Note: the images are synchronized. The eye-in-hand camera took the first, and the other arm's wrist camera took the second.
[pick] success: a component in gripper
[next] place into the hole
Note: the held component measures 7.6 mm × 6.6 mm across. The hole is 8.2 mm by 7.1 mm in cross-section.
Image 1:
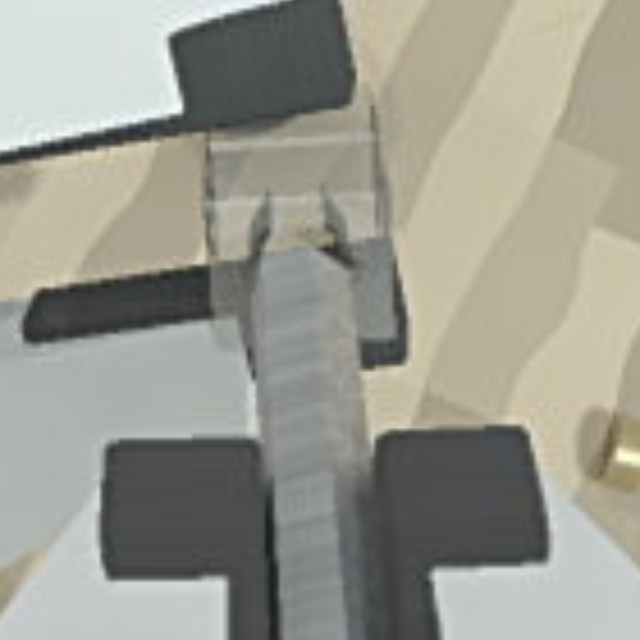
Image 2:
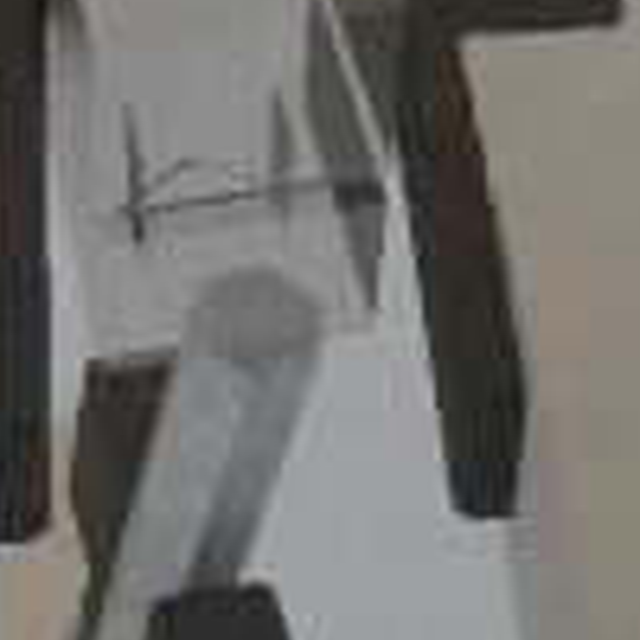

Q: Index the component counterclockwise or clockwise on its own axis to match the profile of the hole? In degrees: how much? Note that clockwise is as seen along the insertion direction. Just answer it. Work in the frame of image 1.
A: 17° clockwise

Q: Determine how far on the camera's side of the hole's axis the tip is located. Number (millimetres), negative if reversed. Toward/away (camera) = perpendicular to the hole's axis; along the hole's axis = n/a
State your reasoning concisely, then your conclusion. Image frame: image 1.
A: Image 1: tip at (299, 281), hole at (301, 273)
Image 2: tip at (260, 314), hole at (206, 237)
Let g be the gap along the axis, d the offset away from image 1's camera, and s the offset to the right in image 1
s ≈ -0.2 mm
In image 1 it looks 0.6 mm out along the axis: 0.45 g + 0.89 d = 0.6
In image 2 it looks 3.9 mm out along the axis: 0.6 g + 0.17 d - 0.78 s = 3.9
Solving: g = 7.1 mm, d = -2.9 mm
Final answer: 2.9

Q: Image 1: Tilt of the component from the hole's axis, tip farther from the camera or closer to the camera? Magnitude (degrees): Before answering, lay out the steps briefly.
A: If it were straight, the component would be seen about 27° from end-on
It's seen about 36° from end-on
Its rear end leans 36 - 27 = 9° farther from the camera, so its tip points closer to the camera
Final answer: 9° closer

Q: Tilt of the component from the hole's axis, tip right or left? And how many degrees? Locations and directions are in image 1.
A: 0°

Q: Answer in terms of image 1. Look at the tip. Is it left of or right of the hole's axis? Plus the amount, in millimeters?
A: 0.2 mm left

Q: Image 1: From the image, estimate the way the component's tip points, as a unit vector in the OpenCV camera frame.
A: [-0.02, -0.54, 0.84]

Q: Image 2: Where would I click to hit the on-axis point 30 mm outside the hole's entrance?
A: (197, 546)

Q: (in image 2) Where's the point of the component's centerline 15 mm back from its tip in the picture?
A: (208, 472)

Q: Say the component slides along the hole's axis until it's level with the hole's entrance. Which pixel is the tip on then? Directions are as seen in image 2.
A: (265, 231)

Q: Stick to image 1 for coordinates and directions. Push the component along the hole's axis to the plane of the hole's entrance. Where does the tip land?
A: (296, 241)
